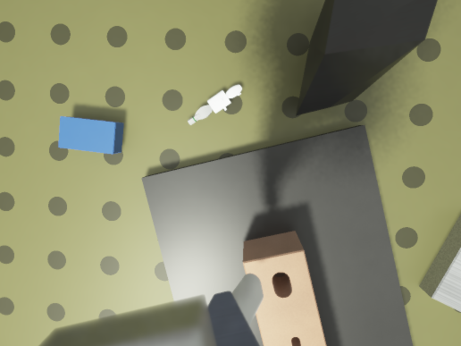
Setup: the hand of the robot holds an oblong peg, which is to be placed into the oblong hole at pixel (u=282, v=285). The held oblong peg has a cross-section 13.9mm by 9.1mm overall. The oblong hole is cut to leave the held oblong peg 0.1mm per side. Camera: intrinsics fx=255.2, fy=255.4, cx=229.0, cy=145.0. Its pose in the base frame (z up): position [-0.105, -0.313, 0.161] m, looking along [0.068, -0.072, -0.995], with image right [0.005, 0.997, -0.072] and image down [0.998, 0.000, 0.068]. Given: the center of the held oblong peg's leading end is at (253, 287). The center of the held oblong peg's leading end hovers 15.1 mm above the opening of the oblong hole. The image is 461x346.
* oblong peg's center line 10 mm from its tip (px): (245, 300)
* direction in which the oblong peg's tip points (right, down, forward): [0.42, -0.03, 0.91]
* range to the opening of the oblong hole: 15.4 cm
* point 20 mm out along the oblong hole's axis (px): (288, 312)
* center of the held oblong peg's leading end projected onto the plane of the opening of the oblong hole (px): (252, 269)
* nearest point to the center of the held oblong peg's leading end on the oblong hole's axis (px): (286, 305)
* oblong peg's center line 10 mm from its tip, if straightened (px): (253, 302)
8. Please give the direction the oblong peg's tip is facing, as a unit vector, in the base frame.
[0.03, 0.35, -0.94]
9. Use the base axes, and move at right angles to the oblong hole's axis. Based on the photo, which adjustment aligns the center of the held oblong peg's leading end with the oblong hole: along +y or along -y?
+y
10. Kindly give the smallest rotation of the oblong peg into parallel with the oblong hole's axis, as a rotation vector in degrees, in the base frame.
[-21, 2, 0]
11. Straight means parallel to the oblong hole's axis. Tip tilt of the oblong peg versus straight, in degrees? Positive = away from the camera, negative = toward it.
+5°
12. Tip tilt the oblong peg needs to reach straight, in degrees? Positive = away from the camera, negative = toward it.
-5°
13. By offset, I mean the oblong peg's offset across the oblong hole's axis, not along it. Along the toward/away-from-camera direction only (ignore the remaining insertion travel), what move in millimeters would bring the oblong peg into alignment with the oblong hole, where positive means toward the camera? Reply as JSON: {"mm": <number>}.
{"mm": -9.7}
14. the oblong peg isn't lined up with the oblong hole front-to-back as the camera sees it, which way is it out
forward, toward the camera
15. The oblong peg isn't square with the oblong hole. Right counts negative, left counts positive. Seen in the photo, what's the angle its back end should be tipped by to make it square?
-20°
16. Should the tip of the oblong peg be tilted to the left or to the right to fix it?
The tip should be tilted to the left.
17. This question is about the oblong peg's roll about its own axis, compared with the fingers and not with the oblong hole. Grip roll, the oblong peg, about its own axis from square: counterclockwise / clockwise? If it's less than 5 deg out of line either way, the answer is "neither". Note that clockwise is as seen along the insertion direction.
neither
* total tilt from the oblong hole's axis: 21 deg
